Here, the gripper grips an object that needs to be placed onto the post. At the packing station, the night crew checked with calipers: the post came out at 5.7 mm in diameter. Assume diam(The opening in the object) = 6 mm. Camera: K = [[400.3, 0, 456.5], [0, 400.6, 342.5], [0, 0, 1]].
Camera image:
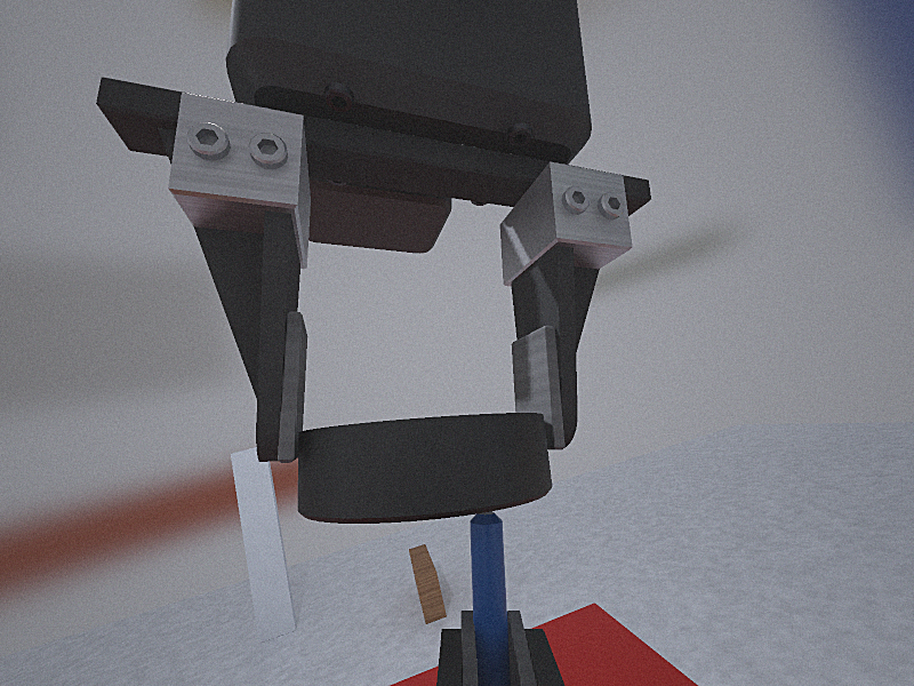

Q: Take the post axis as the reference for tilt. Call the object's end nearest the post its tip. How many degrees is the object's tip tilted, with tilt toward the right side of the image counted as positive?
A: 3°
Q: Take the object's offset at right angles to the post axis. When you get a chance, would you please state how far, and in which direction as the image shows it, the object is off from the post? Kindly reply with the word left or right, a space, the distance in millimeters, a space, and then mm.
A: left 9.9 mm
